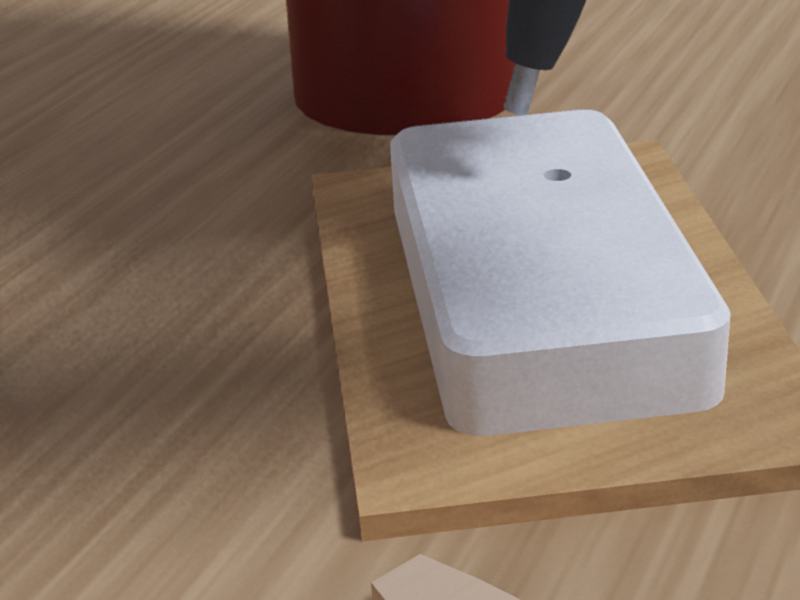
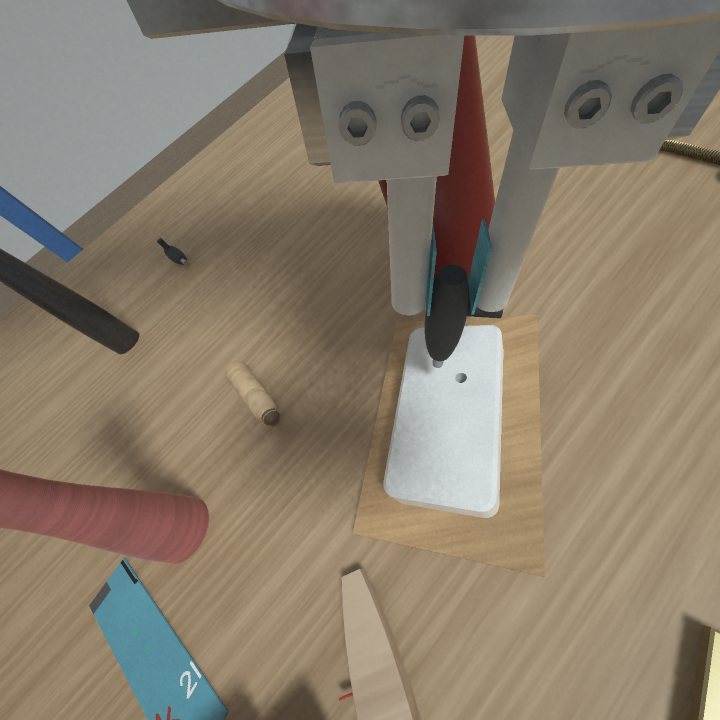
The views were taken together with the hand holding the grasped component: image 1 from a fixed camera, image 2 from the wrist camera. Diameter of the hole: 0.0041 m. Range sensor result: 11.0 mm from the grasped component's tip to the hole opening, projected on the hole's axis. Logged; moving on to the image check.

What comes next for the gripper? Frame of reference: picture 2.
Swing the grasped component's top 16 deg left and 5 deg farther from the camera, pivoting on its bottom. Move the grasped component 5.8 mm right and 1.9 mm closer to the camera. Then push it straight in.
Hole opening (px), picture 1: (557, 175)
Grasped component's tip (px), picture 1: (515, 110)
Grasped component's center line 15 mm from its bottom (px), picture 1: (544, 8)
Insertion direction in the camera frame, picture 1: [0.06, 0.86, 0.51]
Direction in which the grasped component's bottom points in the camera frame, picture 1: [-0.22, 0.87, 0.45]
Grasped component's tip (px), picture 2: (437, 363)
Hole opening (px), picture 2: (461, 377)
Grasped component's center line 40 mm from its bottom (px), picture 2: (451, 280)
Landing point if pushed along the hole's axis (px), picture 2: (443, 378)
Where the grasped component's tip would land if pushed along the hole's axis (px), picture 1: (516, 180)
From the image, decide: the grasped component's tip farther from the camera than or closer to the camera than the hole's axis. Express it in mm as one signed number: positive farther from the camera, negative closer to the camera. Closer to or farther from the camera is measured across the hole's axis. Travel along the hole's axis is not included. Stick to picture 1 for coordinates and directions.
-1.7
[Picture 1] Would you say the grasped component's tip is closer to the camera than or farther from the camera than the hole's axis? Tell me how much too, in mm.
Closer, 1.7 mm
